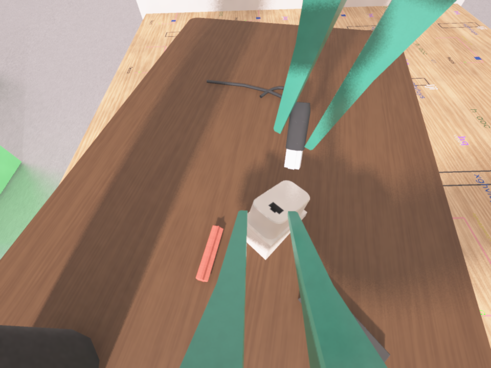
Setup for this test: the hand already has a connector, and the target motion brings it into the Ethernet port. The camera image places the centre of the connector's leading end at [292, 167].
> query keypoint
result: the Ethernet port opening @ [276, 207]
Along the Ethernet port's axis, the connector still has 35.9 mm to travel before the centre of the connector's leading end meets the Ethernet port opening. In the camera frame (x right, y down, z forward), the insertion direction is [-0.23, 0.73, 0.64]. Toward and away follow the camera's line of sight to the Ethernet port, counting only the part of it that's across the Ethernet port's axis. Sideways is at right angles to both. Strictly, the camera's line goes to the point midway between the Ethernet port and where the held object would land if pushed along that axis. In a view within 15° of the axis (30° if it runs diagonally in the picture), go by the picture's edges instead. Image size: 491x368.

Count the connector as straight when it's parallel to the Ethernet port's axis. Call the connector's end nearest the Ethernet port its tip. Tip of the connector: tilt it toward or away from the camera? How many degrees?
Away, 14.7°
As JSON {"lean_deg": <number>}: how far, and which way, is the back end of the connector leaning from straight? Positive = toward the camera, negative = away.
{"lean_deg": -14.7}
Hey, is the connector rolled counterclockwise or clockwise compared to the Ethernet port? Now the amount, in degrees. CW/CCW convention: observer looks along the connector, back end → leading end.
17.2° counterclockwise
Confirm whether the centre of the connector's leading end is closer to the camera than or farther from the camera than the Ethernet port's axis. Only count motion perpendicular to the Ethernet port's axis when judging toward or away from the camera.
farther
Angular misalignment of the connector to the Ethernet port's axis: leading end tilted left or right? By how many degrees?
16.1° right
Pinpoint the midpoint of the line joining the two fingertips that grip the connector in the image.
[292, 139]
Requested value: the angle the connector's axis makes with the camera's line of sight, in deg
73.7
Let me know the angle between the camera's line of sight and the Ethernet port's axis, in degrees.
47.5
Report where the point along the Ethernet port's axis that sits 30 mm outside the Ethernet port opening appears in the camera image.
[288, 182]
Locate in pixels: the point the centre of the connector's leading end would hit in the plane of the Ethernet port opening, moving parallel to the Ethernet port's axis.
[277, 197]
